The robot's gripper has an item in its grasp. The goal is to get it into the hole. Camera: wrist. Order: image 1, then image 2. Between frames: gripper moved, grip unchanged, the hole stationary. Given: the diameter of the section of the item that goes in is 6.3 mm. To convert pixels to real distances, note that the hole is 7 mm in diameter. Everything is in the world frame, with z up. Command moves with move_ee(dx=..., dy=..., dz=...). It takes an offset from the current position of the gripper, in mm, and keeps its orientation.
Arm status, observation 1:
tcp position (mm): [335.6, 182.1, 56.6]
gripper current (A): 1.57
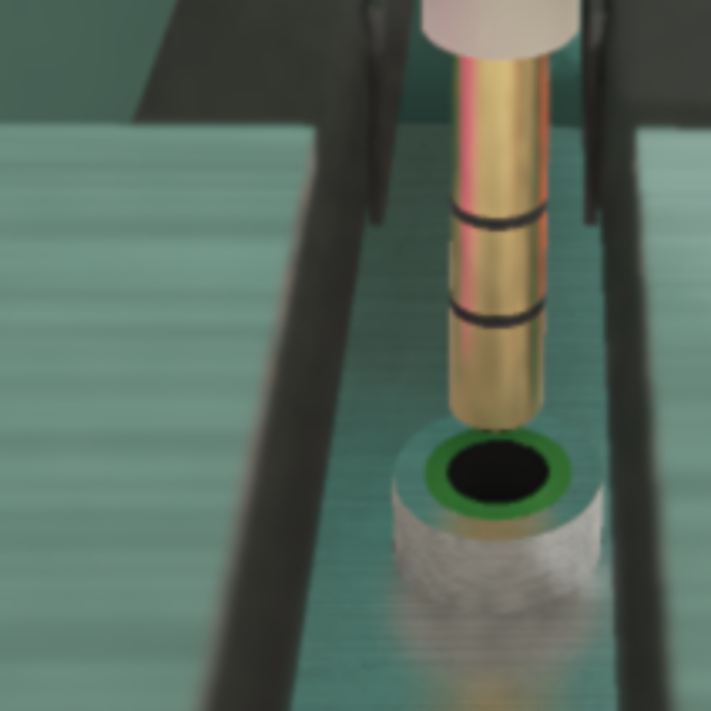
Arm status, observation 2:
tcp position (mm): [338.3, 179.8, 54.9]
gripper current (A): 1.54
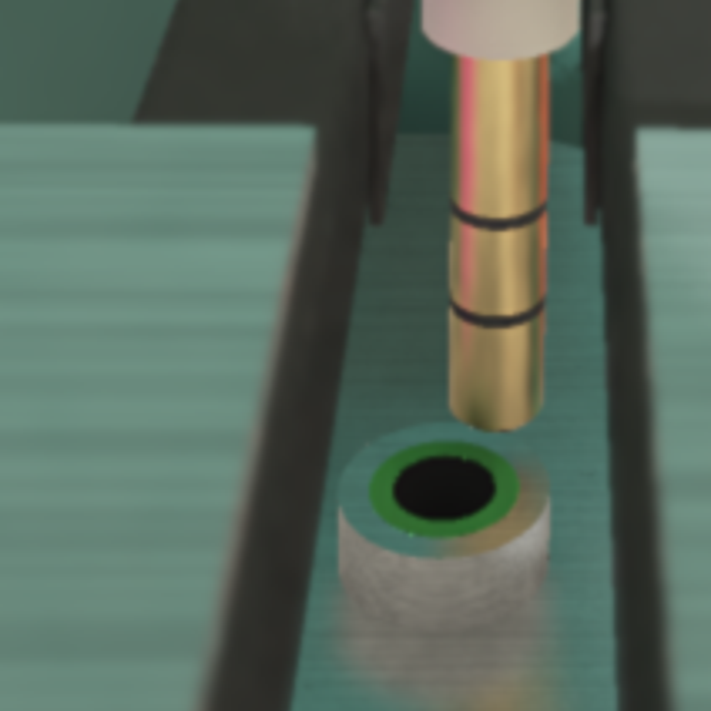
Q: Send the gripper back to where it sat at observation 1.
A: move_ee(dx=-2.7, dy=2.3, dz=1.7)
